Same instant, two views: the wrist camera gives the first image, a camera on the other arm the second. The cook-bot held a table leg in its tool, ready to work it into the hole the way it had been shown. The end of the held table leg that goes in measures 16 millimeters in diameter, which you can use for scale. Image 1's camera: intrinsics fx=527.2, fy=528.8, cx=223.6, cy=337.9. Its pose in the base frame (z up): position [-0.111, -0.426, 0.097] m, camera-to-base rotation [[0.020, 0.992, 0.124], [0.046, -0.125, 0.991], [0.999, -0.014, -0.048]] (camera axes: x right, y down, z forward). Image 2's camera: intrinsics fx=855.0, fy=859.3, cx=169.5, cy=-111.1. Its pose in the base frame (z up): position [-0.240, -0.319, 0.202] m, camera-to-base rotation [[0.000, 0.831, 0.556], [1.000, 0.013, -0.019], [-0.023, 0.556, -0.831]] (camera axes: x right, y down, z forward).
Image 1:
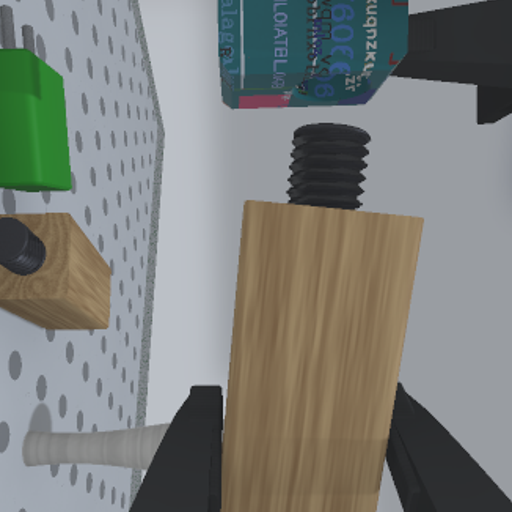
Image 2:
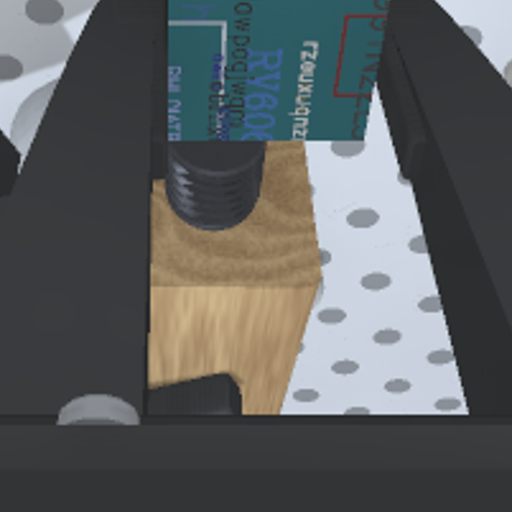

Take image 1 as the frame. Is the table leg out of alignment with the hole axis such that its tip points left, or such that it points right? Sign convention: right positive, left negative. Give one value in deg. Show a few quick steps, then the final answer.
Tip at [331, 133]
50 mm back along its center line: [302, 375]
If it were straight, that would be at [331, 376]
The difference has a component of 28.8 px left
At about 4.73 px/mm, that's 28.8 / 4.73 = 6.1 mm
Its back end leans asin(6.1 / 50) = 7° that way, so its tip points right
Final answer: 7
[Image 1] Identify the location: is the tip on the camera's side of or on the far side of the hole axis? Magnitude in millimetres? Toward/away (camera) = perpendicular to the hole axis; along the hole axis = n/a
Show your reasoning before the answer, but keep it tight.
Image 1: tip at [331, 133], hole at [331, 88]
Image 2: tip at [215, 128], hole at [250, 84]
Let g be the gap along the axis, d the offset away from image 1's camera, and s the offset to the right in image 1
s ≈ 0.0 mm
In image 1 it looks 8.2 mm out along the axis: 0.95 g + 0.3 d = 8.2
In image 2 it looks -4.8 mm across the axis (right is positive): 1.0 d - 0.04 s = -4.8
Solving: g = 10.1 mm, d = -4.8 mm
Final answer: 4.8 mm to the camera's side
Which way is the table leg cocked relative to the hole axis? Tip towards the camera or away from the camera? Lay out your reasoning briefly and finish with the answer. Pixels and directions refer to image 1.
Tip at [331, 133]
50 mm back along its center line: [302, 375]
If it were straight, that would be at [331, 376]
The difference has a component of 1.2 px towards the camera
At about 0.93 px/mm, that's 1.2 / 0.93 = 1.3 mm
Its back end leans asin(1.3 / 50) = 1° that way, so its tip points away from the camera
Final answer: away
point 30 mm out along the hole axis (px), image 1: [331, 235]
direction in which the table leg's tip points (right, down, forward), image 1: [0.10, -0.99, -0.12]
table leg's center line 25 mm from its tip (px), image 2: [209, 213]
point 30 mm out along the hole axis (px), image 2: [241, 214]
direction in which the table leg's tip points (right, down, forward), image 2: [0.01, -0.76, -0.65]
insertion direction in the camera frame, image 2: [0.00, -0.83, -0.55]
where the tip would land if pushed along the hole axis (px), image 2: [217, 80]
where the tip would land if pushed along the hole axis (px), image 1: [331, 80]
